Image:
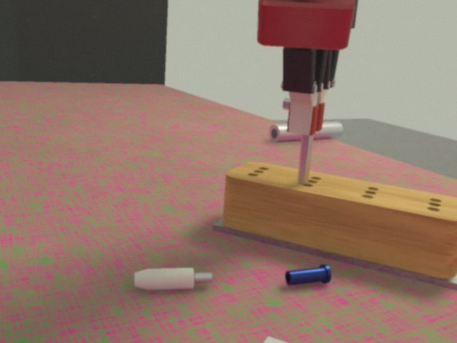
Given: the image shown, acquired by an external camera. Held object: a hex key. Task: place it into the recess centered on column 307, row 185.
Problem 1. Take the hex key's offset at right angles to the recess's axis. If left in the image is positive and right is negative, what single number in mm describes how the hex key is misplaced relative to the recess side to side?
+3.6 mm

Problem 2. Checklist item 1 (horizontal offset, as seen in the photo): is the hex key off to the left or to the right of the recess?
Left

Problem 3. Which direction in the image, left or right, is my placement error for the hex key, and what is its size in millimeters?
Left, 3.6 mm
